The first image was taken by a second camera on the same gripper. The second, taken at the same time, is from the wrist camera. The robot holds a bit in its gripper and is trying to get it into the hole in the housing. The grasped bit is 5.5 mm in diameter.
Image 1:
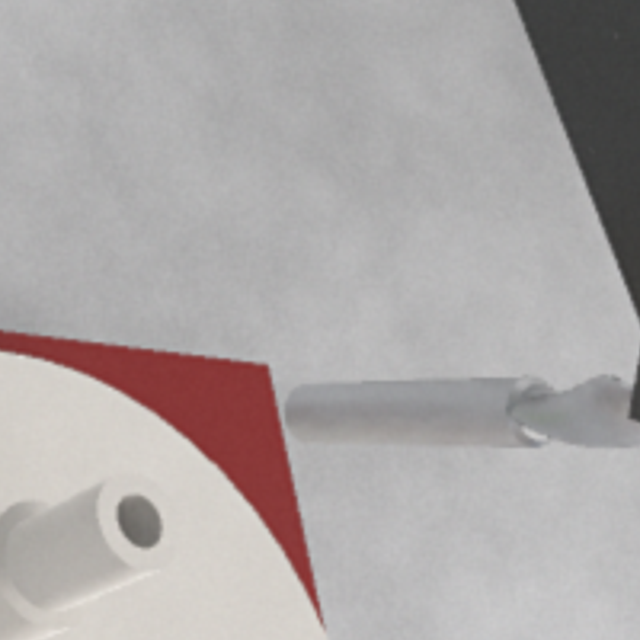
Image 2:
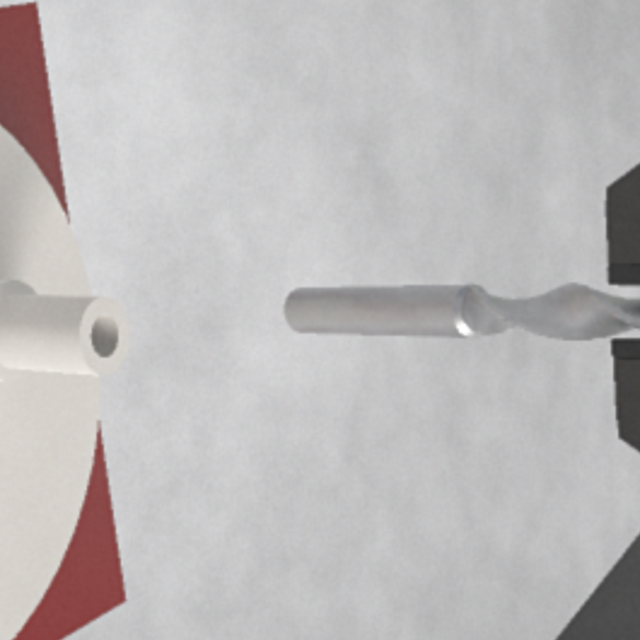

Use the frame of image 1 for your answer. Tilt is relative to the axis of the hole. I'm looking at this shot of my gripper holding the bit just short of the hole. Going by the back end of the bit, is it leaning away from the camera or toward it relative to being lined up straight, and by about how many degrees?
Toward the camera, 13.5°
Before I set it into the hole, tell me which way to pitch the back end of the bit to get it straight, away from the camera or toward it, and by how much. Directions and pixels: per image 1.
Away from the camera by 13.5°
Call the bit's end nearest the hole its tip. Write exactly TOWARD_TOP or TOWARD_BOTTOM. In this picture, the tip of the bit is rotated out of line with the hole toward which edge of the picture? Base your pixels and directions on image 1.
TOWARD_TOP
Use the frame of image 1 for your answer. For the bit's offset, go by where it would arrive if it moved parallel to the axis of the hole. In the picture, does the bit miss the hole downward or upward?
It misses upward in the picture.
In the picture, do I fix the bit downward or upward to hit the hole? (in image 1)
Fix it downward in the picture.
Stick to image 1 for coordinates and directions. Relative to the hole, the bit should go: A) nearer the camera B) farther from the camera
B
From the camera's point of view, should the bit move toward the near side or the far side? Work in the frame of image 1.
Toward the far side.
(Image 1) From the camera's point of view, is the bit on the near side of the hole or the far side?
The near side.
